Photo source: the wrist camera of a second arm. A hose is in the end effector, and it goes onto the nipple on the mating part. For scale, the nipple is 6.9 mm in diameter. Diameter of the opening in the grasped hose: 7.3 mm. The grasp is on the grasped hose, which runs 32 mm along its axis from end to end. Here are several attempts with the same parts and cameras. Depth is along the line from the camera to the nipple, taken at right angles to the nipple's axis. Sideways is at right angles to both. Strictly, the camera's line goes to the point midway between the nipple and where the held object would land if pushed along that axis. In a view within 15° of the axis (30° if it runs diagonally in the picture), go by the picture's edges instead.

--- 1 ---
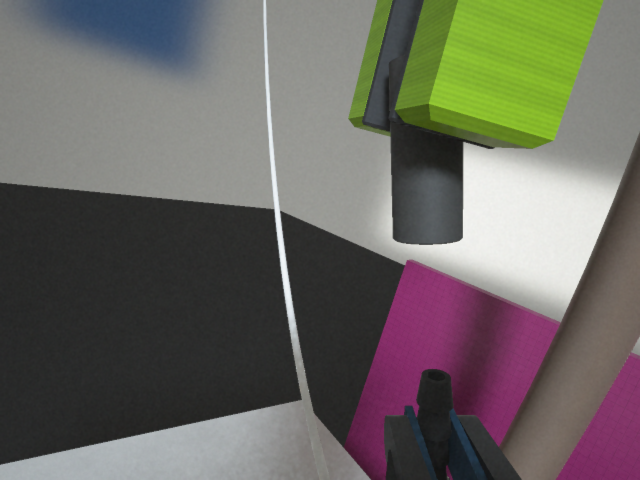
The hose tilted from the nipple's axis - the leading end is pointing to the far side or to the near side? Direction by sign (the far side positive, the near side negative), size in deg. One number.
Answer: -1

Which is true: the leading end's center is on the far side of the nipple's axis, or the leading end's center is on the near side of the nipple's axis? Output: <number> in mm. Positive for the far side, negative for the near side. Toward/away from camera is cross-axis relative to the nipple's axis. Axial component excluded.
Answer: +4.1

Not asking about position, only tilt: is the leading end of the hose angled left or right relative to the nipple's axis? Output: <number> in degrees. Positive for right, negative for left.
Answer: +3

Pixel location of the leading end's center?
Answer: (427, 239)

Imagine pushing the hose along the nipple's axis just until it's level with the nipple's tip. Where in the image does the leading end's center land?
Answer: (420, 363)

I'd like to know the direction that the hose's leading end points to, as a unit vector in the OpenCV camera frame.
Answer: [0.05, 0.99, 0.16]

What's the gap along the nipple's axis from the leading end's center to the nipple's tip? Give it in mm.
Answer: 25.6 mm

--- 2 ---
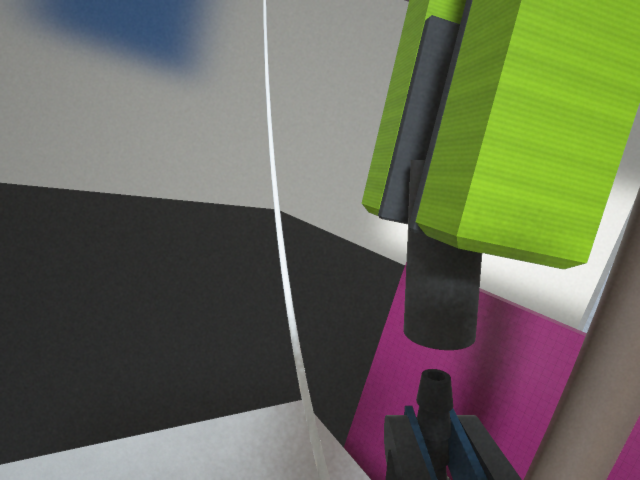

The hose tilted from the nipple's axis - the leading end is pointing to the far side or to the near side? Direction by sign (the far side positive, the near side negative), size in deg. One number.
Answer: 0

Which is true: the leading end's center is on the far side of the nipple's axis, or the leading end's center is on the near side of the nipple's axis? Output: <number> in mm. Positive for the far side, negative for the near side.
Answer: 0.0

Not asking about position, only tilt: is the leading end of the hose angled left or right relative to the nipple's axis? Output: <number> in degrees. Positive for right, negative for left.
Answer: 0

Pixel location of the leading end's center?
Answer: (438, 335)

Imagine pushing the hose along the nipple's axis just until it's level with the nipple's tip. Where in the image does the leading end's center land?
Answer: (436, 375)

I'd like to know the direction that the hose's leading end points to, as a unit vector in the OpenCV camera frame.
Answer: [0.00, 0.98, 0.19]

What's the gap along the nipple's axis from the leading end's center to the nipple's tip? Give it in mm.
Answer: 8.3 mm

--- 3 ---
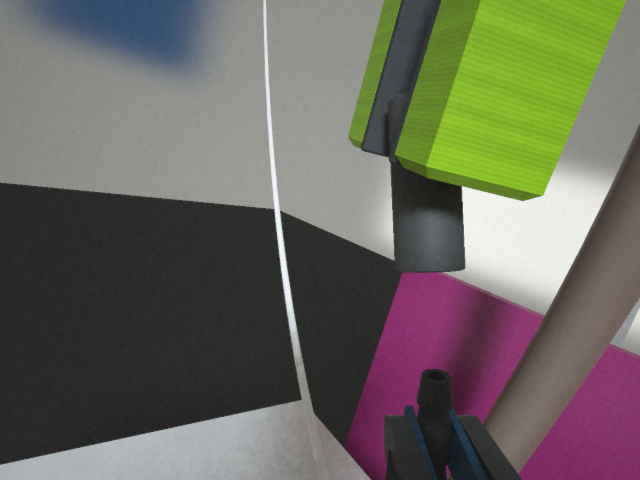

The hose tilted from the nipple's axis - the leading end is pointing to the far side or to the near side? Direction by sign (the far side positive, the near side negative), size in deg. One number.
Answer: -10

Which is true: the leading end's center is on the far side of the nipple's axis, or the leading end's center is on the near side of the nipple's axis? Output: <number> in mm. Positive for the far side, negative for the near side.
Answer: +2.6

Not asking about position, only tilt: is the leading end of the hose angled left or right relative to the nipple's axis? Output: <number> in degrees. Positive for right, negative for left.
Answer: +6

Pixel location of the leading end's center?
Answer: (429, 270)

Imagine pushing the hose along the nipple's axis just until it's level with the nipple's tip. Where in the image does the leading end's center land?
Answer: (424, 367)

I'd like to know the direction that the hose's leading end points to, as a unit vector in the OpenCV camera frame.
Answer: [0.04, 1.00, -0.01]

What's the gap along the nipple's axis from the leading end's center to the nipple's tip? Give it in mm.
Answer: 20.0 mm

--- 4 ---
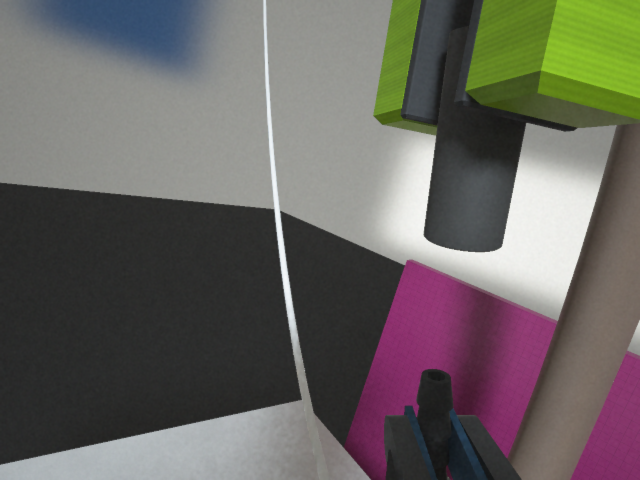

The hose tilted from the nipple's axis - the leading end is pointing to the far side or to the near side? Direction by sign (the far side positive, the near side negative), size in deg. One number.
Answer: +5

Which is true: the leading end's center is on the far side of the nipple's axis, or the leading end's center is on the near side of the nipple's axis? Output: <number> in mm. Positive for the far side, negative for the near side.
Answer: -1.7

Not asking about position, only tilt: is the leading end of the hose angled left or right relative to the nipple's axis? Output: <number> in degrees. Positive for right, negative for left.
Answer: -5

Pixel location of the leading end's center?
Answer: (461, 240)

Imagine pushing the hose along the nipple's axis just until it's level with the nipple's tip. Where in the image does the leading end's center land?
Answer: (451, 383)

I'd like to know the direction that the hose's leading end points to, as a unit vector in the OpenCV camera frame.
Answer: [-0.05, 0.95, 0.30]

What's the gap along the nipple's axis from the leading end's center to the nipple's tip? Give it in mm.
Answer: 26.7 mm

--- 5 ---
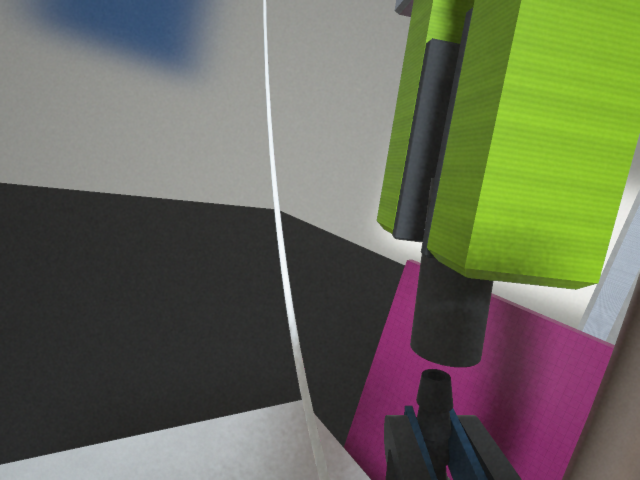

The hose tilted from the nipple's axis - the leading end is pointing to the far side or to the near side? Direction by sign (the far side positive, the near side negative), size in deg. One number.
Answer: -3

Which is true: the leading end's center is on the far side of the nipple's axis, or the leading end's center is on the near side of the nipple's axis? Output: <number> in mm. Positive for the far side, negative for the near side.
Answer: +0.6

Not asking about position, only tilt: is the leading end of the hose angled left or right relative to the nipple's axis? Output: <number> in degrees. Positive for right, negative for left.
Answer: -4

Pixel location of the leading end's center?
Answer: (444, 351)

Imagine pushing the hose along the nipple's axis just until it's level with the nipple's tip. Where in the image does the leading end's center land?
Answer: (443, 375)

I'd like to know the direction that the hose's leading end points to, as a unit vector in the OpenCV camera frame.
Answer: [-0.08, 0.98, 0.16]

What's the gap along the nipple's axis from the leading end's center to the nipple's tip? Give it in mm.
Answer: 4.8 mm

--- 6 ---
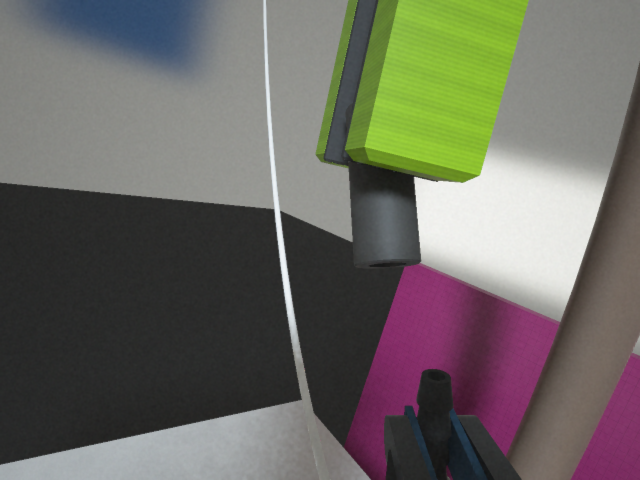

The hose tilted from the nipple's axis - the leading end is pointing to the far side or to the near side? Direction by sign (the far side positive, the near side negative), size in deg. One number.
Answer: -20

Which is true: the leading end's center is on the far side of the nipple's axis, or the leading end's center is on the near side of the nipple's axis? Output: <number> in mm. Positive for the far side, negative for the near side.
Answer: +2.5

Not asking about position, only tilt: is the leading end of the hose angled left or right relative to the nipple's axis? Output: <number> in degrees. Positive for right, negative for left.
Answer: +7

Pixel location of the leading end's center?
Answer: (387, 265)

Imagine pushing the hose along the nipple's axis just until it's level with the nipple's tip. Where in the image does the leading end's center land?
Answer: (384, 363)

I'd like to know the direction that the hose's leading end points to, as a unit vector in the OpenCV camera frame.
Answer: [0.04, 0.98, -0.18]

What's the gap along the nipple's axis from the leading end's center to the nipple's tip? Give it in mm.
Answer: 20.5 mm

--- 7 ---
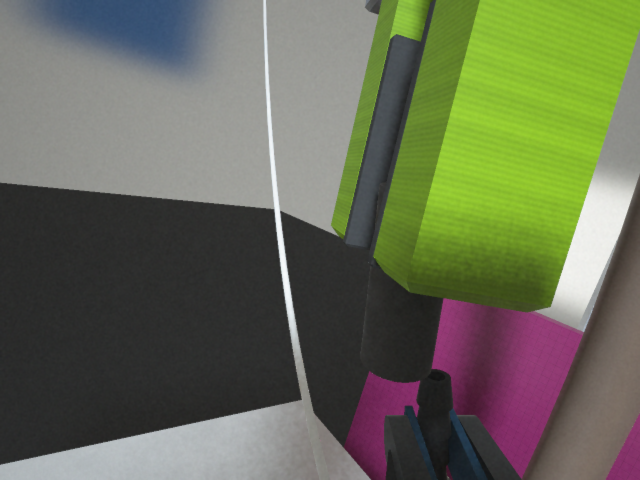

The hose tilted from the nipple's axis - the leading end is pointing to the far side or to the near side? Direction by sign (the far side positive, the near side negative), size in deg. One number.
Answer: +3

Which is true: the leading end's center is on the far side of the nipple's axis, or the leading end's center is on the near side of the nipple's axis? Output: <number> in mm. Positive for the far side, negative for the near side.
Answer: -4.3

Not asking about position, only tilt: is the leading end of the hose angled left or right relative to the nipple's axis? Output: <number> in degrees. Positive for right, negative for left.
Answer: -5

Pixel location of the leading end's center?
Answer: (395, 362)

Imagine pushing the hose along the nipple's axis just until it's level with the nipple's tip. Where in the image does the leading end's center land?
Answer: (394, 382)

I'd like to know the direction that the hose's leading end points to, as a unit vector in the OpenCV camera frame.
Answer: [-0.07, 0.96, 0.27]

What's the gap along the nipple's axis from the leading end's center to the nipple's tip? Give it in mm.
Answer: 4.0 mm

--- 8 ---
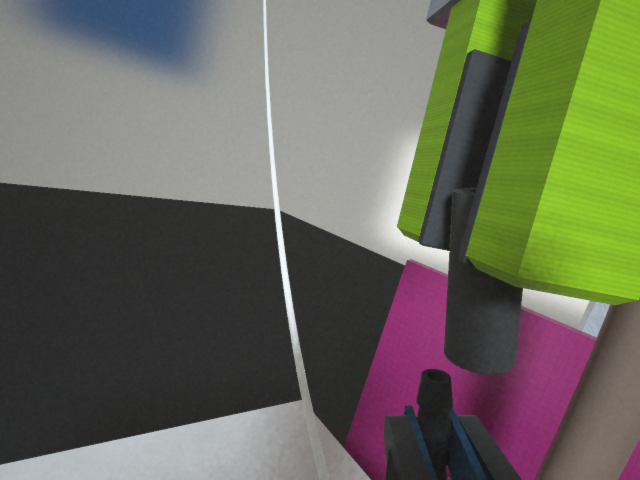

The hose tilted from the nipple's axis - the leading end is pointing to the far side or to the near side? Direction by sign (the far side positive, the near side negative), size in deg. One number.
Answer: +3

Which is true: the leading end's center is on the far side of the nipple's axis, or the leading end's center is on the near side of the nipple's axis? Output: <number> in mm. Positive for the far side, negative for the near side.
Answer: +4.8

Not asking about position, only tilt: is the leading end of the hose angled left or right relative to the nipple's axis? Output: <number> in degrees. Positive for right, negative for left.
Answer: 0

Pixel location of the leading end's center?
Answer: (478, 356)

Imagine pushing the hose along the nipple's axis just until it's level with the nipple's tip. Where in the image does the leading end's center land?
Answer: (477, 370)

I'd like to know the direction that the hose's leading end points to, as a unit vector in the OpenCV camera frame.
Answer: [0.02, 0.97, 0.23]

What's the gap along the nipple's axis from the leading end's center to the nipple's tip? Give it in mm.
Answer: 3.0 mm
